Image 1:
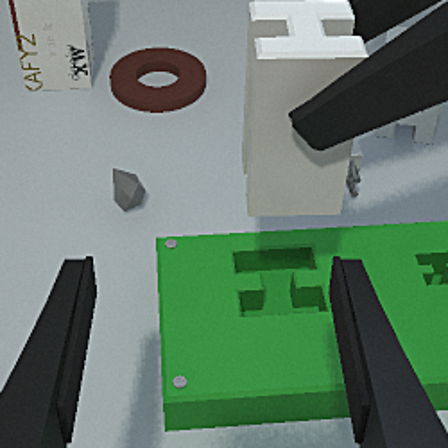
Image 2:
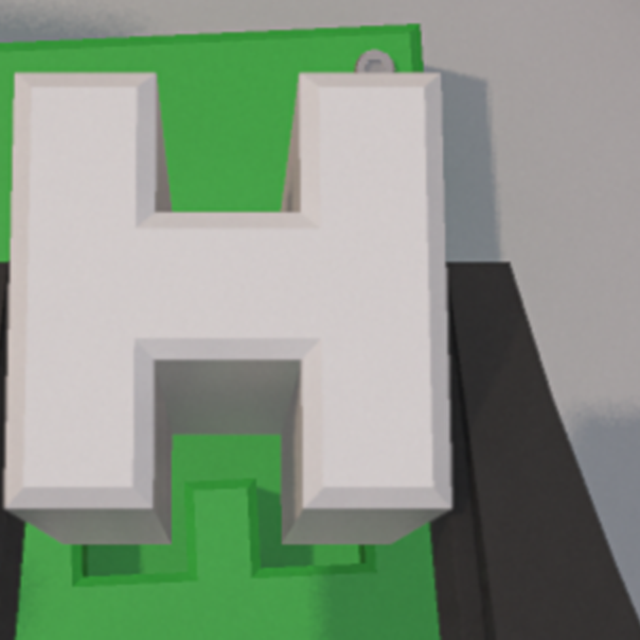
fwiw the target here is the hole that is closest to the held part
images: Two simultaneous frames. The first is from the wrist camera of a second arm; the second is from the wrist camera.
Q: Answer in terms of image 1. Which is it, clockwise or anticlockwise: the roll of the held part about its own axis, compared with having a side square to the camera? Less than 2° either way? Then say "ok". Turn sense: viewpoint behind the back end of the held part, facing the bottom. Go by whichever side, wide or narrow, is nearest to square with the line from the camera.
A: anticlockwise
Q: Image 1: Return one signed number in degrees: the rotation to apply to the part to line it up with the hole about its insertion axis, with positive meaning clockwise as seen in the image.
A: -3
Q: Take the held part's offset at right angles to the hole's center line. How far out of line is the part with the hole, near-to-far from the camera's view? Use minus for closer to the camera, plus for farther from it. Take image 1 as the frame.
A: +1 mm
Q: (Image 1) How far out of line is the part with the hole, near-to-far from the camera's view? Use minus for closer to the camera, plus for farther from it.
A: +1 mm
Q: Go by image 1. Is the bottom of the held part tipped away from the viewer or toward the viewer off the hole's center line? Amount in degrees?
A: 0°
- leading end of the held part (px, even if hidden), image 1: (288, 186)
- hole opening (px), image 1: (278, 278)
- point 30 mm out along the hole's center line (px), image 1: (285, 217)
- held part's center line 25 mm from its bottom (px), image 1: (295, 123)
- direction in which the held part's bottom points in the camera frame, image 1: [-0.01, 0.73, 0.68]
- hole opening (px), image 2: (217, 425)
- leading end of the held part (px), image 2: (226, 381)
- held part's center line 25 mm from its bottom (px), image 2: (227, 346)
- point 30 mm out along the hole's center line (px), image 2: (216, 395)
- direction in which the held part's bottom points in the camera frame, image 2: [0.00, 0.25, 0.97]
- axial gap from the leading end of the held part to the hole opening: 43 mm
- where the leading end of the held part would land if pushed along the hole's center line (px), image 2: (225, 426)
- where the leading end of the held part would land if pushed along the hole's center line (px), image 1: (278, 276)
